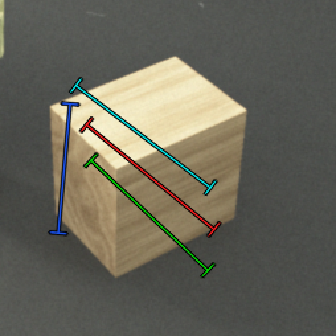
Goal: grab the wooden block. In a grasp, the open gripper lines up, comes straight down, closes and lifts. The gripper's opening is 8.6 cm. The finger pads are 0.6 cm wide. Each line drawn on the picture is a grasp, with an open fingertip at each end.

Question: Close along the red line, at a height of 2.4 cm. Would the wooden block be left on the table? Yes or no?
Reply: No
